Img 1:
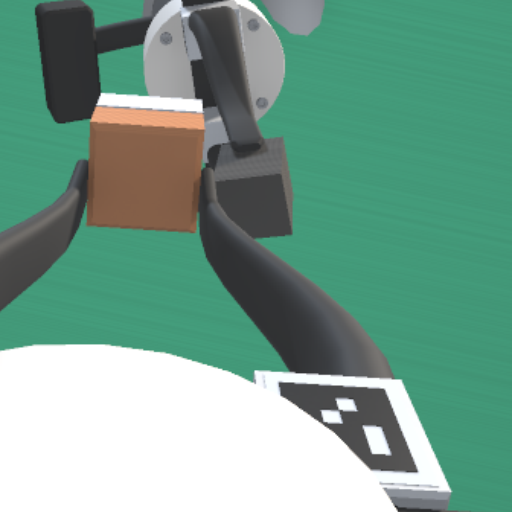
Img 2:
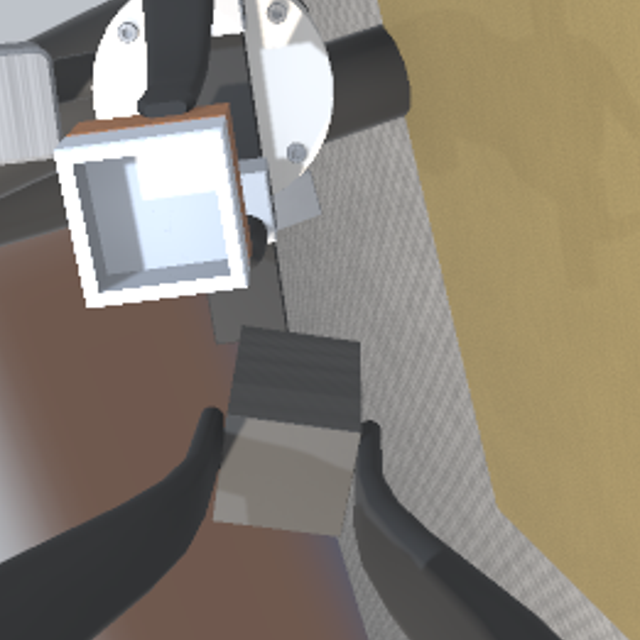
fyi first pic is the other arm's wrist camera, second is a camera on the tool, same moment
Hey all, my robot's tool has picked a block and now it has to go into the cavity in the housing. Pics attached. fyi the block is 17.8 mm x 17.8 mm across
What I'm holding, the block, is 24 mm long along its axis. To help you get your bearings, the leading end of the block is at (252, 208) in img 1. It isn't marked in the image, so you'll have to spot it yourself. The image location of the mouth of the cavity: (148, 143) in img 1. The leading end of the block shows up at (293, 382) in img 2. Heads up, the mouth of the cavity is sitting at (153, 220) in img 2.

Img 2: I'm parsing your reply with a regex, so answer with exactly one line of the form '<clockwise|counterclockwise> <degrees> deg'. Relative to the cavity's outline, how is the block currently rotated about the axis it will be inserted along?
clockwise 16 deg

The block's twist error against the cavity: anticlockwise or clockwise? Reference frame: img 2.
The twist error is clockwise.

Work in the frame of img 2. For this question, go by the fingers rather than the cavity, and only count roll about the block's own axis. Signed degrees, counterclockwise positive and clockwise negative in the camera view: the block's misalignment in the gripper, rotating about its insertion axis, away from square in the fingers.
-4°

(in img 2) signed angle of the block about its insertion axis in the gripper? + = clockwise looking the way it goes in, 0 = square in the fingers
+4°

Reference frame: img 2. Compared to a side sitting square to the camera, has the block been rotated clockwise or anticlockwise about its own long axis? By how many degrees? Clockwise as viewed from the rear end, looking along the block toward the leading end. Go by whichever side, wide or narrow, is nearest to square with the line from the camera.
4° clockwise

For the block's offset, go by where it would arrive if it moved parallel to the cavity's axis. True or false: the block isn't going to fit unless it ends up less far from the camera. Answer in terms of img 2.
True

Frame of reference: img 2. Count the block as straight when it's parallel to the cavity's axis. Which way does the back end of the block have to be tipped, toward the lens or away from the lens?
Toward the lens

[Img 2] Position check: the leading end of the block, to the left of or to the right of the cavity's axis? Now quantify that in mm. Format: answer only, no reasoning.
23.9 mm right

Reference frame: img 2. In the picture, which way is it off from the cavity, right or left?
right
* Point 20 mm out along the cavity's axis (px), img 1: (152, 118)
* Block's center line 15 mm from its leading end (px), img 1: (255, 182)
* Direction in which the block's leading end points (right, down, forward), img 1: [-0.16, 0.35, -0.92]
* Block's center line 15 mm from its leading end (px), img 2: (288, 439)
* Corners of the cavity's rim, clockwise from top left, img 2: (71, 163), (209, 145), (231, 275), (98, 293)
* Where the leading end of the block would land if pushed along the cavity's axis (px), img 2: (293, 376)
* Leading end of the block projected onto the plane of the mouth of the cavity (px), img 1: (253, 212)

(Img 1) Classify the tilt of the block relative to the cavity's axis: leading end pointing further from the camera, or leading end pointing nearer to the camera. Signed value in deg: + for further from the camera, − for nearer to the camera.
3

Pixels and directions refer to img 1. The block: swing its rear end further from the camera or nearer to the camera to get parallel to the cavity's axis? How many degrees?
3° further

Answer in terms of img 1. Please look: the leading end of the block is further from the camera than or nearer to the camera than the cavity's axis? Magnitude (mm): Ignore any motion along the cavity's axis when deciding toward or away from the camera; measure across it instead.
20.6 mm further

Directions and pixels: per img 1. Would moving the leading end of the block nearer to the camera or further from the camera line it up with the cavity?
Nearer
